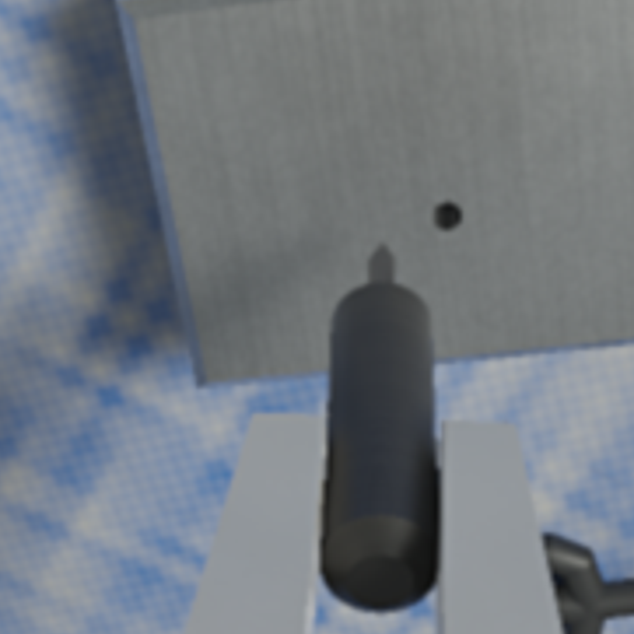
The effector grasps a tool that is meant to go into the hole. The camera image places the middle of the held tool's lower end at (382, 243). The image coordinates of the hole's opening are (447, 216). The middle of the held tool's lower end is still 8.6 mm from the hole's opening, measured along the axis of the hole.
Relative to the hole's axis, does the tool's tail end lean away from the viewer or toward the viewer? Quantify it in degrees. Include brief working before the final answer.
Leading end at (382, 243)
50 mm back along its center line: (379, 563)
If it were straight, that would be at (365, 548)
The difference has a component of 14.7 px away from the viewer
At about 11.31 px/mm, that's 14.7 / 11.31 = 1.3 mm
Its tail end leans asin(1.3 / 50) = 1° that way, so its leading end points toward the viewer
=> away, 1°

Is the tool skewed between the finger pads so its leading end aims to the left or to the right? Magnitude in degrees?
left, 1°

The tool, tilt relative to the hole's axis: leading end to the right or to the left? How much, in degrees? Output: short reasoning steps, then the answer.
Leading end at (382, 243)
50 mm back along its center line: (379, 563)
If it were straight, that would be at (365, 548)
The difference has a component of 14.1 px to the right
At about 13.84 px/mm, that's 14.1 / 13.84 = 1.0 mm
Its tail end leans asin(1.0 / 50) = 1° that way, so its leading end points to the left
=> left, 1°

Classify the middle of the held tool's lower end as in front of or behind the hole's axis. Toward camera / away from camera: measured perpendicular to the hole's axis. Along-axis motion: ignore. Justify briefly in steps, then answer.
Leading end at (382, 243), hole at (447, 216)
Gap along the axis ≈ 8.6 mm
Pushed straight in, it lands at (384, 204)
Its miss has a component of 11.2 px toward the viewer
Scale that way ≈ 9.43 px/mm
Offset = 11.2 / 9.43 = 1.2 mm
=> in front
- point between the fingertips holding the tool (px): (382, 454)
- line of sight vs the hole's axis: 25°
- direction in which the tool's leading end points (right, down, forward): [0.06, -0.58, 0.81]
